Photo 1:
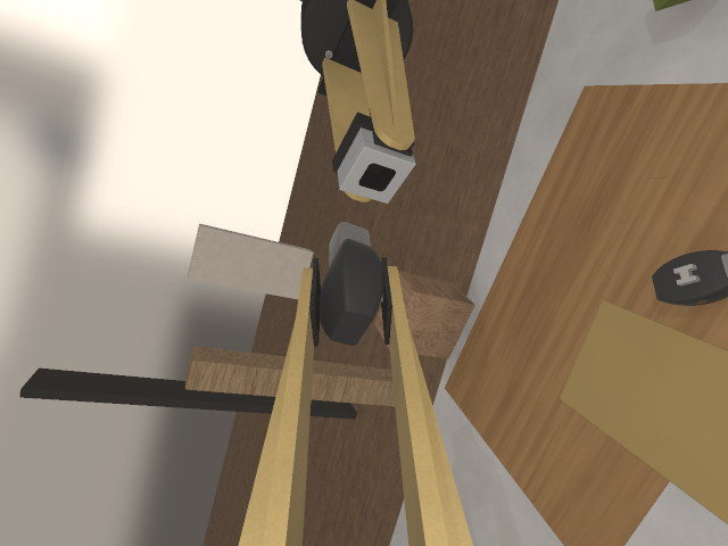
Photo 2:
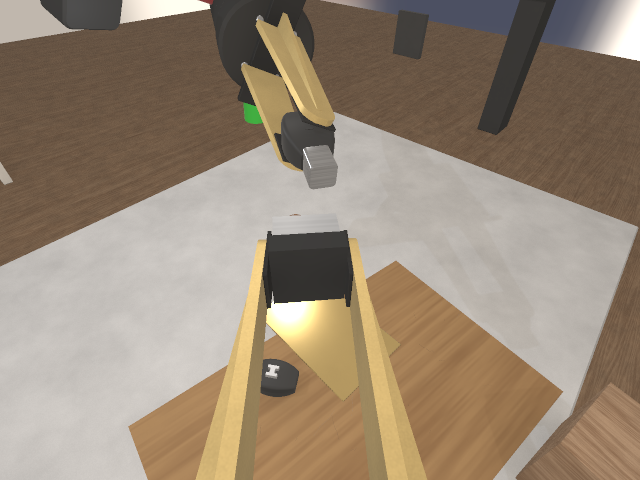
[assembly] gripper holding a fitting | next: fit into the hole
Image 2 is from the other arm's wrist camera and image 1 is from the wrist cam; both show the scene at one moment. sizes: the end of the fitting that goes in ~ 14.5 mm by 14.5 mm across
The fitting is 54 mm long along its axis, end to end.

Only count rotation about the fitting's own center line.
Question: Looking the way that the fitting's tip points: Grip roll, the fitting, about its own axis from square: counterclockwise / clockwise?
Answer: Clockwise
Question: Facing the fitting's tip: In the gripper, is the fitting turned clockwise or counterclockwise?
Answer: Counterclockwise
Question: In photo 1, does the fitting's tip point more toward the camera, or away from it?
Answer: Away
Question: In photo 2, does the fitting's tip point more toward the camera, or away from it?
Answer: Toward
